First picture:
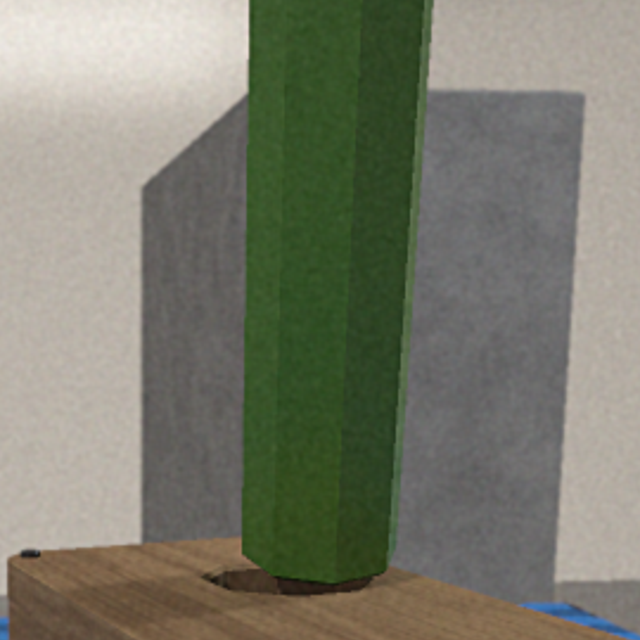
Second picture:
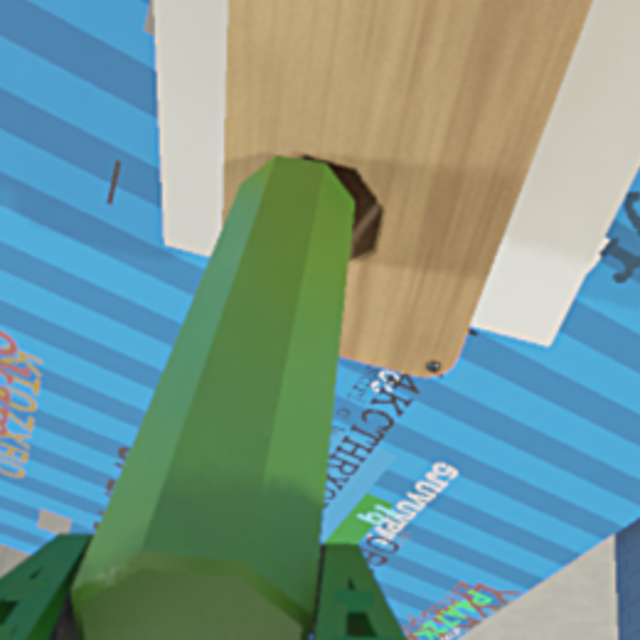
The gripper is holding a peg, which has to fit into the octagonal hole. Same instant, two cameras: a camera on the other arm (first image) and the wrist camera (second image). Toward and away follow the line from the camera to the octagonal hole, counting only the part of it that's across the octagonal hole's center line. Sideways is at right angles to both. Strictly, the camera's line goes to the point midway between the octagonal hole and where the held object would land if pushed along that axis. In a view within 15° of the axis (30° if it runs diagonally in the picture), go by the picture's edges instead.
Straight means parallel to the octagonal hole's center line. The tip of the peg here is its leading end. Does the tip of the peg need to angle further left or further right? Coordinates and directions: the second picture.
Further right

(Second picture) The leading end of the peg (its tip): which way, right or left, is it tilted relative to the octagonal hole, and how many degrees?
Left, 4°

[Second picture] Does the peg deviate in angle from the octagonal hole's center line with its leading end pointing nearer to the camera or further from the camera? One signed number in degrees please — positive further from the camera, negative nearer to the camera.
13

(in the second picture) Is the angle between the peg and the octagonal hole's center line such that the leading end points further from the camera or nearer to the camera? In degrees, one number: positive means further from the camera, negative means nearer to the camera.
13

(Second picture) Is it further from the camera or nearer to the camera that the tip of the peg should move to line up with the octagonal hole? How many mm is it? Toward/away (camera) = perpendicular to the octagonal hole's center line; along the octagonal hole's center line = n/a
Further, 0.7 mm

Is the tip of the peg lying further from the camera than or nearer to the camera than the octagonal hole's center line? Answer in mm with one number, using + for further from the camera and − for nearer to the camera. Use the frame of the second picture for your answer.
-0.7
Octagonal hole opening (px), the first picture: (286, 577)
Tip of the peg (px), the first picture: (318, 556)
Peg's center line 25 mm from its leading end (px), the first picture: (324, 419)
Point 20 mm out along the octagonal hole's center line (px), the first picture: (289, 464)
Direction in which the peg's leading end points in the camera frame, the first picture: [0.03, 0.92, 0.39]
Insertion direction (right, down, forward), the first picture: [0.00, 0.98, 0.17]
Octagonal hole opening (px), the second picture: (321, 216)
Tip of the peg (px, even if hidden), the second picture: (296, 213)
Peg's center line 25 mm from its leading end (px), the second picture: (284, 263)
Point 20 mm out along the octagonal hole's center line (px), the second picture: (302, 269)
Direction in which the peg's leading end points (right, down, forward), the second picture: [0.00, -0.65, 0.76]
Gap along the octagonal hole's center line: 3.8 mm
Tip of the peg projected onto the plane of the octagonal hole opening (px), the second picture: (300, 204)
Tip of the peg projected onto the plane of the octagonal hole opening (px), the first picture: (318, 577)
